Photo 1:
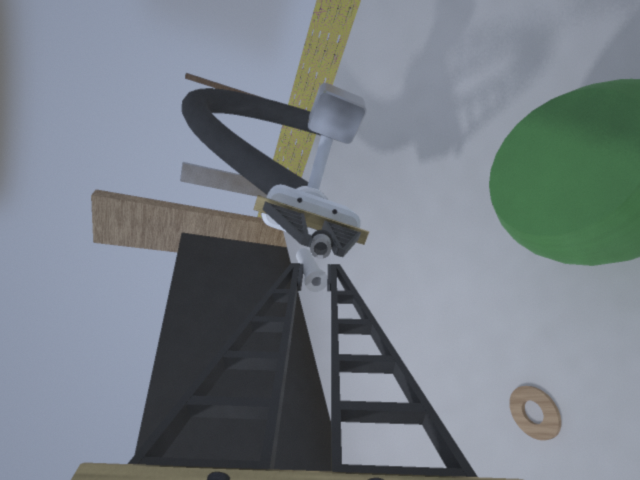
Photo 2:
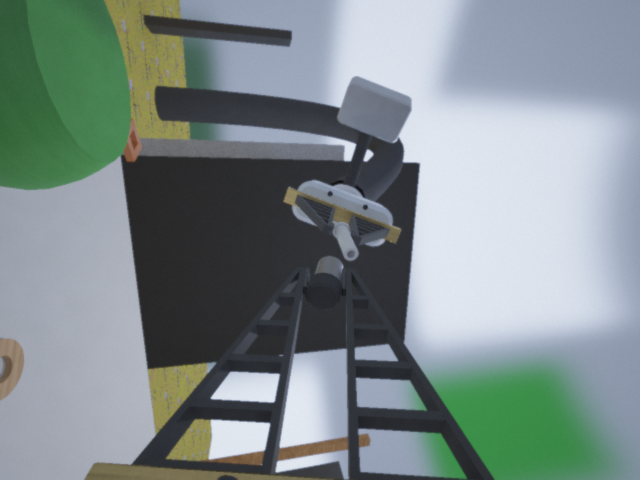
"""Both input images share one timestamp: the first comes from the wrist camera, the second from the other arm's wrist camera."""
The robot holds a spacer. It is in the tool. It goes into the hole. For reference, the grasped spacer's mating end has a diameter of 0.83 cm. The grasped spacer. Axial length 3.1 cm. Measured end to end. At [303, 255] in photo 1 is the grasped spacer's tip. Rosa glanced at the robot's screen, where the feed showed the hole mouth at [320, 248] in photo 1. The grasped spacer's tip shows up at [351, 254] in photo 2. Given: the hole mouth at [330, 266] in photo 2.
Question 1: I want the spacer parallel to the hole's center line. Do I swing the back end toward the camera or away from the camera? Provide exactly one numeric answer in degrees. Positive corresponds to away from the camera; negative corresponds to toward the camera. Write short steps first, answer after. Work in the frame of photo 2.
Leading end at [351, 254]
30 mm back along its center line: [341, 230]
If it were straight, that would be at [355, 228]
The difference has a component of 4.3 px away from the camera
At about 1.35 px/mm, that's 4.3 / 1.35 = 3.2 mm
Its back end leans asin(3.2 / 30) = 6° that way, so its leading end points toward the camera
Answer: -6

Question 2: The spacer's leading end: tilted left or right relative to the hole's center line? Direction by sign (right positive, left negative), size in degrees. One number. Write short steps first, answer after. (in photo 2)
Leading end at [351, 254]
30 mm back along its center line: [341, 230]
If it were straight, that would be at [355, 228]
The difference has a component of 13.9 px left
At about 1.56 px/mm, that's 13.9 / 1.56 = 8.9 mm
Its back end leans asin(8.9 / 30) = 17° that way, so its leading end points right
Answer: 17
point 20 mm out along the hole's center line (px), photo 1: [319, 257]
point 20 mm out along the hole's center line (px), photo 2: [336, 245]
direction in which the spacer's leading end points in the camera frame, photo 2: [0.13, 0.46, -0.88]
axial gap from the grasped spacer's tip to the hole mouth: 17.0 mm
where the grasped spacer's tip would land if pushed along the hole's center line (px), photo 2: [347, 272]
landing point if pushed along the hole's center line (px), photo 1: [305, 248]
